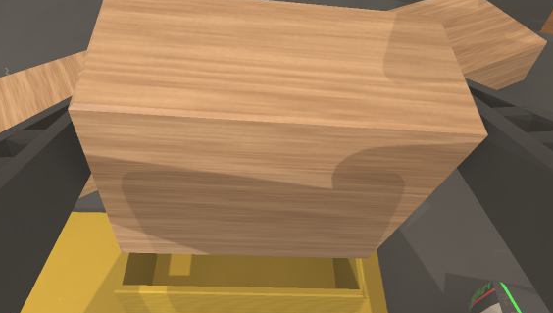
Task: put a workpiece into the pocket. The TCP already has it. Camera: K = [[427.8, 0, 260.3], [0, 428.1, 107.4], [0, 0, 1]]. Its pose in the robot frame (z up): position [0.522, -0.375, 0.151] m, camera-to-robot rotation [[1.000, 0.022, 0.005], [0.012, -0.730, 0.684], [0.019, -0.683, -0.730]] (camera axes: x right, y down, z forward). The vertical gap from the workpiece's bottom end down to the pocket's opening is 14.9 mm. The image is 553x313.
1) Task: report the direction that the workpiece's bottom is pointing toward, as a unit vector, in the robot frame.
[-0.11, 0.09, -0.99]

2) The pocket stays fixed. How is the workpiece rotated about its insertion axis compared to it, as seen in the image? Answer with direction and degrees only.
counterclockwise 2 degrees

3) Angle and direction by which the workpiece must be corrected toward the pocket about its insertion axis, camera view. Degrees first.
2° clockwise

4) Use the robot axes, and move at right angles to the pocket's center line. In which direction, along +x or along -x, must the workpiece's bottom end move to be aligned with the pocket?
-x

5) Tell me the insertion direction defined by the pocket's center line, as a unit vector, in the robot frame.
[0.00, 0.00, -1.00]

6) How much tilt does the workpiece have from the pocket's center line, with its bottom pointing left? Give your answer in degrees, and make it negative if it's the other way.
6

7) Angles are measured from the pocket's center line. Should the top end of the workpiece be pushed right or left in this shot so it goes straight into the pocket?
Left.

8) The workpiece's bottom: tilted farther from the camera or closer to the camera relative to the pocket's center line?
Farther

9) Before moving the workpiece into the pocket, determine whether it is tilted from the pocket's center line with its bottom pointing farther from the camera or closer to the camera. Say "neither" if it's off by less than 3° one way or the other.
Farther

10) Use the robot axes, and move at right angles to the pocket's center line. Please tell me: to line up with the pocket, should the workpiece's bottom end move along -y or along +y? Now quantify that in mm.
-y, 0.3 mm

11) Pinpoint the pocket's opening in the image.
(243, 234)

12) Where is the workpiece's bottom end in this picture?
(248, 205)

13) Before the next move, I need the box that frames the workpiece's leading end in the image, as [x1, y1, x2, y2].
[125, 158, 363, 256]

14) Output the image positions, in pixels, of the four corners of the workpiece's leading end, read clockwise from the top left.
(141, 158), (349, 168), (363, 256), (125, 250)

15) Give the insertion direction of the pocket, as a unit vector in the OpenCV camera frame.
[-0.02, 0.68, 0.73]

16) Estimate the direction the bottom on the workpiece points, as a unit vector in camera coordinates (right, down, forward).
[-0.13, 0.61, 0.78]

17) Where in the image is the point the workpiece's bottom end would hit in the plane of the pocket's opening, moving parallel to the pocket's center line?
(248, 233)
